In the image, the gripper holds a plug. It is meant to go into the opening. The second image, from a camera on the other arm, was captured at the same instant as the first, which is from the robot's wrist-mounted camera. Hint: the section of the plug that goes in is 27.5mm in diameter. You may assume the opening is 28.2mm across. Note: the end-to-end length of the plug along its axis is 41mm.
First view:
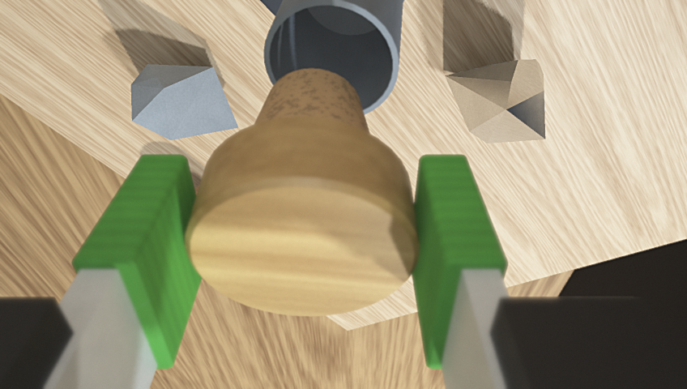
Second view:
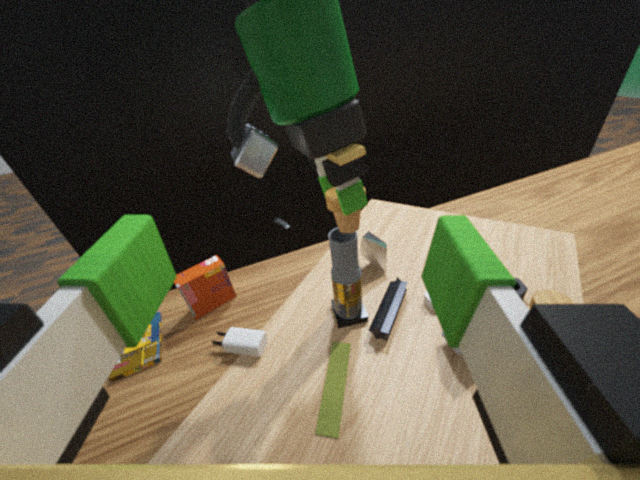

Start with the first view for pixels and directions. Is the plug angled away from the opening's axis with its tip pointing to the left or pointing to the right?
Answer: left

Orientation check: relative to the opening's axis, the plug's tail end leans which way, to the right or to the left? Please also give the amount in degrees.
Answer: right, 6°

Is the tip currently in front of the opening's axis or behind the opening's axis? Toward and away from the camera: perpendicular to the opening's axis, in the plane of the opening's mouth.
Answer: behind
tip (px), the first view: (314, 109)
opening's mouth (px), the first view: (330, 65)
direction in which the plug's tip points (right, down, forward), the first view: [0.00, -0.74, 0.68]
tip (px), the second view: (349, 228)
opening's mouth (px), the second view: (342, 234)
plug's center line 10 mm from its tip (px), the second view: (348, 219)
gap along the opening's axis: 8.1 mm
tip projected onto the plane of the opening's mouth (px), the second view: (349, 234)
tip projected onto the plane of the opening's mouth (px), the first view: (319, 89)

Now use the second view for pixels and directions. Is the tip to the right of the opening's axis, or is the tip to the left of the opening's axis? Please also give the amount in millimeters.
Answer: right, 7.0 mm

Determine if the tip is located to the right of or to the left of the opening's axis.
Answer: right

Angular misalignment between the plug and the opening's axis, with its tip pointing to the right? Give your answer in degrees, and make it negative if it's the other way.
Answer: 2

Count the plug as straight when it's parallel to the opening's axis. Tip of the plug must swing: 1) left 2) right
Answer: 1
